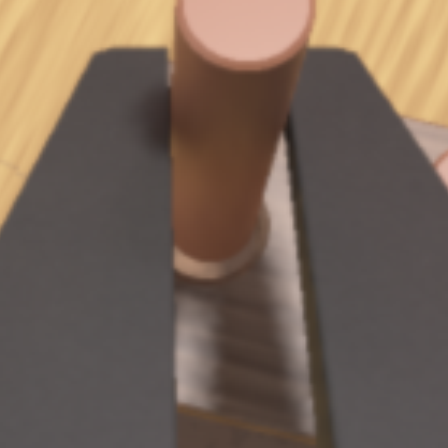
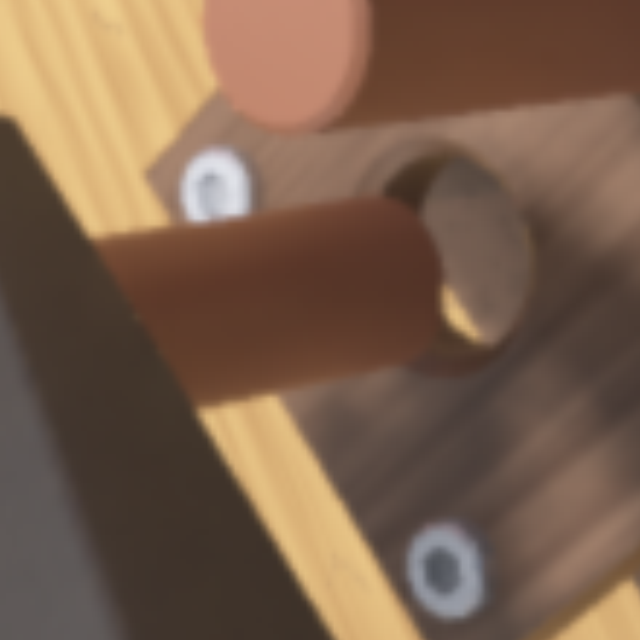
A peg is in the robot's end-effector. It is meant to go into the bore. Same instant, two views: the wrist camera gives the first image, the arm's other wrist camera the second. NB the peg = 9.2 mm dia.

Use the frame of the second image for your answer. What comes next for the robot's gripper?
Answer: It's lined up and straight, so slide it straight in.
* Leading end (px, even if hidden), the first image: [209, 220]
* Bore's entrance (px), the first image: [207, 224]
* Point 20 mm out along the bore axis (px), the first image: [216, 172]
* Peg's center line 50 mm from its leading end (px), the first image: [239, 42]
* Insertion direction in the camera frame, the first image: [0.00, 0.40, 0.92]
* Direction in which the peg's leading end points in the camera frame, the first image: [0.00, 0.40, 0.92]
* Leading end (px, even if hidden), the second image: [383, 280]
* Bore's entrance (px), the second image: [435, 258]
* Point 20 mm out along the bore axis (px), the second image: [186, 304]
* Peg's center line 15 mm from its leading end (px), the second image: [191, 317]
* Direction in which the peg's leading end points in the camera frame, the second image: [0.80, -0.09, 0.60]
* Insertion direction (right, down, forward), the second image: [0.80, -0.09, 0.60]
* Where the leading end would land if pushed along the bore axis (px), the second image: [446, 268]
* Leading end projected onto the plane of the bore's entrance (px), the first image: [207, 233]
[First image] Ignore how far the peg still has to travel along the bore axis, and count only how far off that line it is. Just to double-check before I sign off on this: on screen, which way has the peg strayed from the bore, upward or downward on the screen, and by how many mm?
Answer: Downward, 0.9 mm
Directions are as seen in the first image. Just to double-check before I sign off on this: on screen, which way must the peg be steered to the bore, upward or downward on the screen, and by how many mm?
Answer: Upward, 0.9 mm
